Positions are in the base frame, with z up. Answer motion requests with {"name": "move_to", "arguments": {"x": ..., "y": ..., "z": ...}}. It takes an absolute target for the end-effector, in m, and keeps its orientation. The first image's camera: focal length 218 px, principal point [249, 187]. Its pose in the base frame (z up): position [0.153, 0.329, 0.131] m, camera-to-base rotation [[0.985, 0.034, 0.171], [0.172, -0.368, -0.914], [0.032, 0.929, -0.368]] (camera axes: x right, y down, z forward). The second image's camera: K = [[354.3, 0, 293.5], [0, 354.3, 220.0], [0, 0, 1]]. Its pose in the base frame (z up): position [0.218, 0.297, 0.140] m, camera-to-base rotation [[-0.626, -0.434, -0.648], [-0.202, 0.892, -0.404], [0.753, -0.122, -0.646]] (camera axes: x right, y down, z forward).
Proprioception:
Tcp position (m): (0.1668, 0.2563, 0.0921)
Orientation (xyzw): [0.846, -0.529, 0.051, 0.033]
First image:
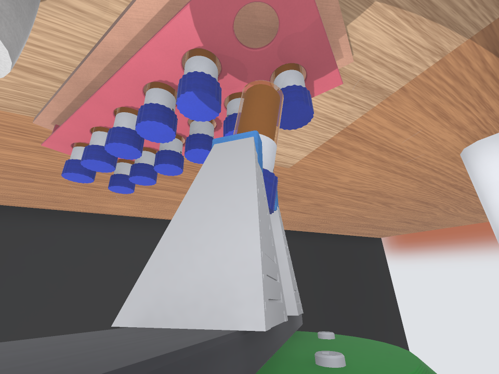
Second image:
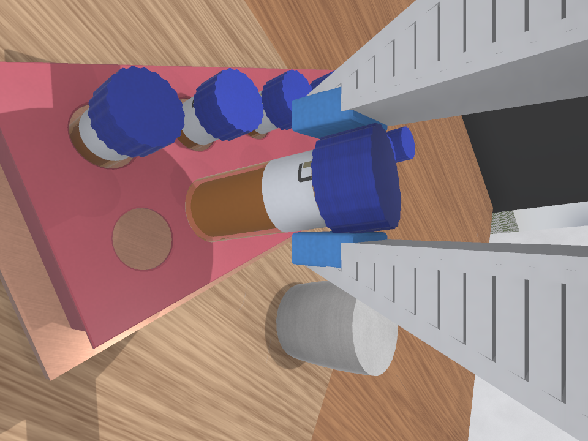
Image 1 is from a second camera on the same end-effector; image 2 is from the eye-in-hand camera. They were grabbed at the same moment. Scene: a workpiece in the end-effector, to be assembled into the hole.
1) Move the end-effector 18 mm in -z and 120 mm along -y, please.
{"name": "move_to", "arguments": {"x": 0.1668, "y": 0.1363, "z": 0.0741}}
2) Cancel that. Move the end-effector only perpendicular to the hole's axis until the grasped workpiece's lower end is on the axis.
{"name": "move_to", "arguments": {"x": 0.1646, "y": 0.2602, "z": 0.0921}}
